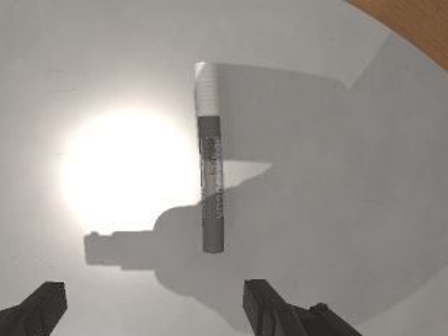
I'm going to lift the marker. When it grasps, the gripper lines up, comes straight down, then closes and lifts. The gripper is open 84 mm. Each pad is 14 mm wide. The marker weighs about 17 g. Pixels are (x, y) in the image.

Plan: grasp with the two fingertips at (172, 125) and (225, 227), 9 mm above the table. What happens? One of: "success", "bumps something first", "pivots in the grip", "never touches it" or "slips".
bumps something first
